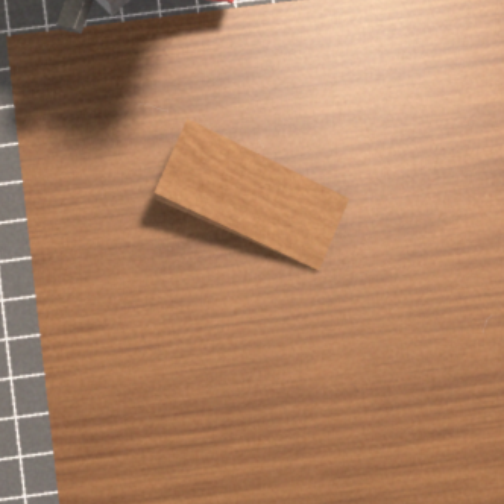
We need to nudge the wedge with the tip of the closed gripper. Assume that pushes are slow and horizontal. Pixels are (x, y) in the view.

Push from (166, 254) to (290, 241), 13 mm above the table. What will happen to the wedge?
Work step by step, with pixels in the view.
In the view, it goes mostly right.
The center of mass is at (230, 186).
The push's line passes below the center of mass.
Pushing right, below the center of mass, turns it counterclockwise.
Answer: It slides, and turns counterclockwise by about 10° (seen from above).
